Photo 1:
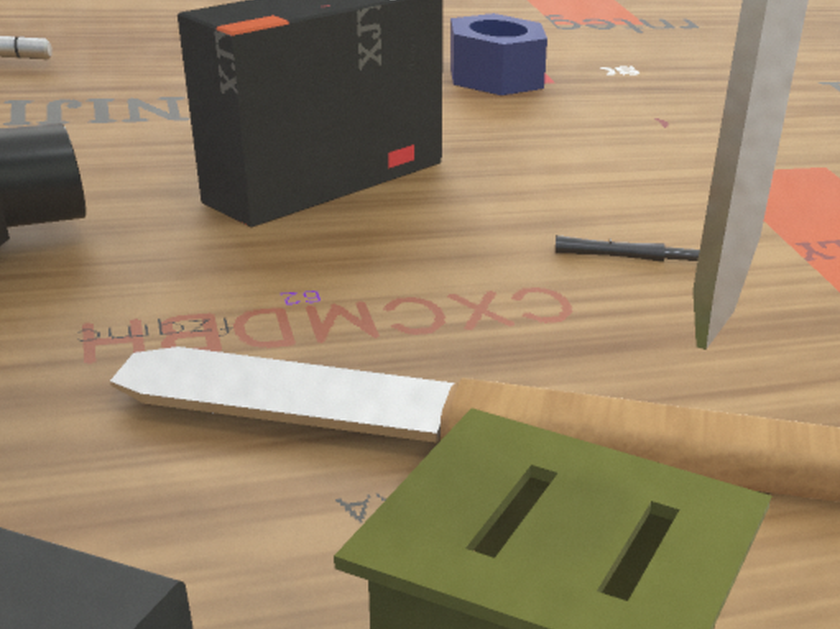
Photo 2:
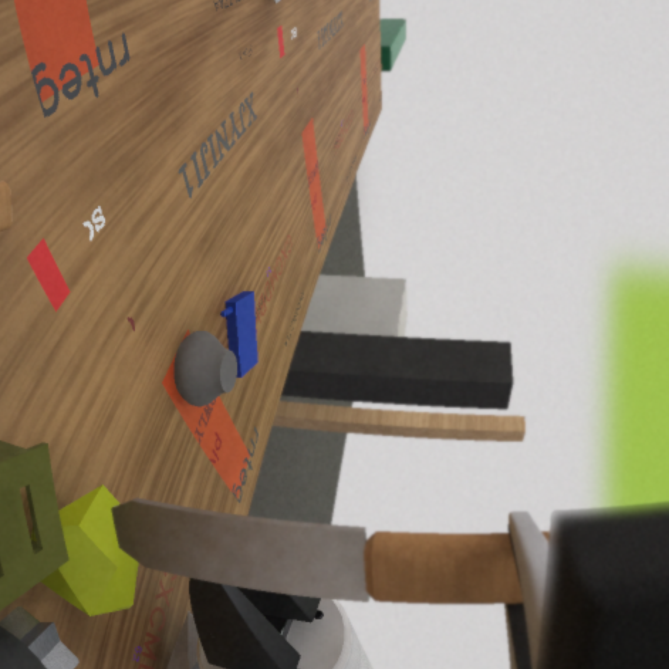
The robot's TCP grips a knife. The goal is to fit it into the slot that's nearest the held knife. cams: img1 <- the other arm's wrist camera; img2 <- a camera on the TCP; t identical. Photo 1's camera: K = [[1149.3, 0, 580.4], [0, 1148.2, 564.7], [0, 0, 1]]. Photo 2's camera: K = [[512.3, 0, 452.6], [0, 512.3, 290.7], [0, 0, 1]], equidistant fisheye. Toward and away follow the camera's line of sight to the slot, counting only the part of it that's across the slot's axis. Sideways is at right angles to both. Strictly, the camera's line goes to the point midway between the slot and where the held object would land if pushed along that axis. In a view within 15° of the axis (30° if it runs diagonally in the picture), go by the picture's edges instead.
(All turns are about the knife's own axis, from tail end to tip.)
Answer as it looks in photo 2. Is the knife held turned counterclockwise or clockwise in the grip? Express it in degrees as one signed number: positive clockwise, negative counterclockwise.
0

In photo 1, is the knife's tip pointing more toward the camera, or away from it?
away

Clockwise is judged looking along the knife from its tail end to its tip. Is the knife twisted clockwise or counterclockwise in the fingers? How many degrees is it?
0°
